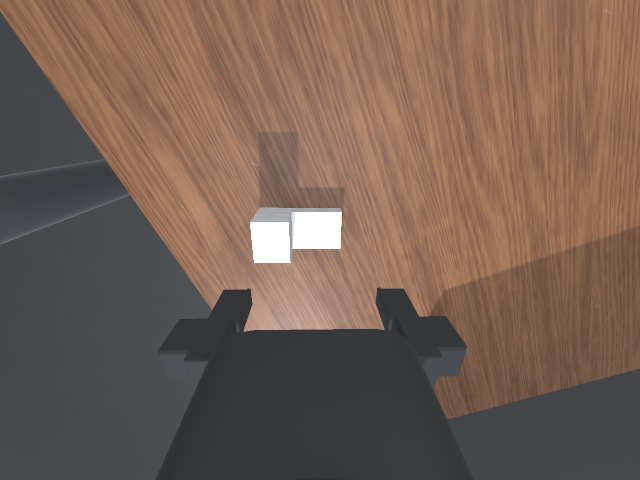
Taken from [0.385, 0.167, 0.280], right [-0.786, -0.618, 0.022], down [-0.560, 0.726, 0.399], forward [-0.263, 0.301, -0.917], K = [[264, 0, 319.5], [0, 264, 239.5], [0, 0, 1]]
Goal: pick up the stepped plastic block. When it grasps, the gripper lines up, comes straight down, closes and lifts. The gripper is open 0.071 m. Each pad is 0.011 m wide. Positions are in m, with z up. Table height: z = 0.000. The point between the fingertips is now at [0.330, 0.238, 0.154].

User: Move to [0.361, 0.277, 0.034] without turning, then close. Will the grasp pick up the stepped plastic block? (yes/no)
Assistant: yes

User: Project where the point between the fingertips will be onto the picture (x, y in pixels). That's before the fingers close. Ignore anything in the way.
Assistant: [265, 234]
